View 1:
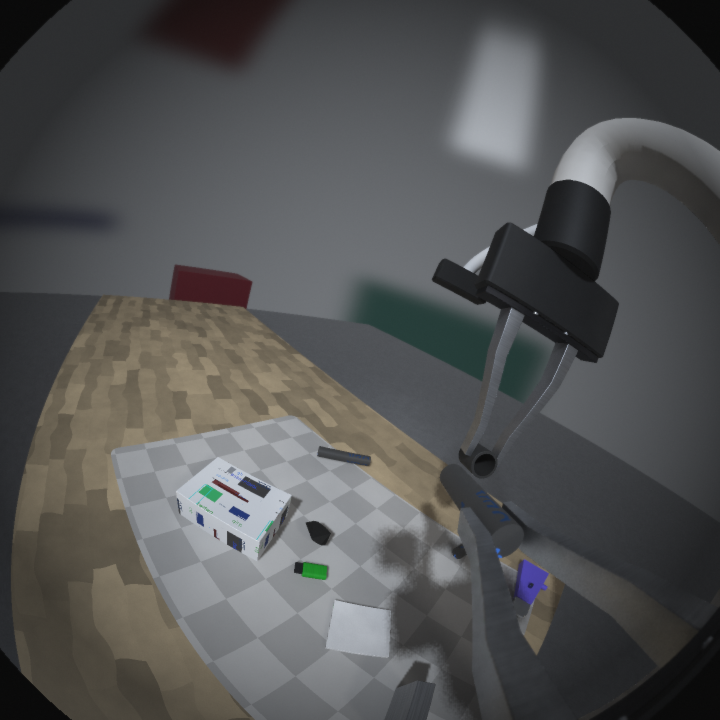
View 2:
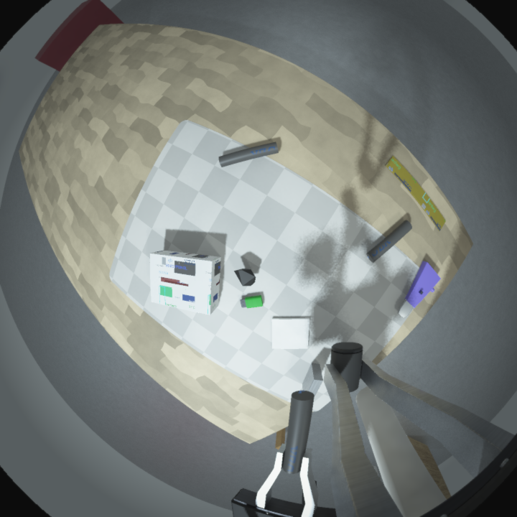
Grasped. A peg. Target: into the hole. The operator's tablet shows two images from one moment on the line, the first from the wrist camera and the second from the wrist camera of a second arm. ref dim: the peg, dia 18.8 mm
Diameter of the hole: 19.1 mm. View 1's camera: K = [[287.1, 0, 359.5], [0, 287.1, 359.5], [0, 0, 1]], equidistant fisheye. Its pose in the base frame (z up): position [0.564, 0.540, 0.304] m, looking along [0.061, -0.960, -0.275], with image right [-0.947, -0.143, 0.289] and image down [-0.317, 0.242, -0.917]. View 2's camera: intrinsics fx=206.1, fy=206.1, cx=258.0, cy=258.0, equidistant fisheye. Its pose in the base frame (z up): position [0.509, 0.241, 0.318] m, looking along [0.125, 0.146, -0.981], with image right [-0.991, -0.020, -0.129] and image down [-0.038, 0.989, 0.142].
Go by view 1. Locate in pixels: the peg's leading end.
(452, 475)
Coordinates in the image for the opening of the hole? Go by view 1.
(484, 465)
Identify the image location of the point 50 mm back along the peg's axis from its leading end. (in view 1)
(475, 504)
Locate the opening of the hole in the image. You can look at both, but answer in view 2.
(343, 386)
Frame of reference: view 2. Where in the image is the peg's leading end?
(302, 395)
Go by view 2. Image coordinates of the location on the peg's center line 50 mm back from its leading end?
(297, 439)
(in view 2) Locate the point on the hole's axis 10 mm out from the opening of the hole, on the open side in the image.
(341, 397)
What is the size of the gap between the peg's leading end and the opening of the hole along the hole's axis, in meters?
0.0121 m
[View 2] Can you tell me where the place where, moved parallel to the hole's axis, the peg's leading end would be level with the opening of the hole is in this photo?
(303, 382)
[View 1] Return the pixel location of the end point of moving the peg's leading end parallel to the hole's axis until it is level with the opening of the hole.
(447, 470)
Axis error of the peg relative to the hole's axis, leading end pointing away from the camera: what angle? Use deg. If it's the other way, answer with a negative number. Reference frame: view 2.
0.7
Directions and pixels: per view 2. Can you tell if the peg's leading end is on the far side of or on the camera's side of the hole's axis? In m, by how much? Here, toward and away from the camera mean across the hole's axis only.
far side, 0.0049 m
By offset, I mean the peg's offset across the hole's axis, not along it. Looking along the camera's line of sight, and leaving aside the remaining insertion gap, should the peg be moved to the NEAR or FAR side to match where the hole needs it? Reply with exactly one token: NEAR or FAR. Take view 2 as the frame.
NEAR
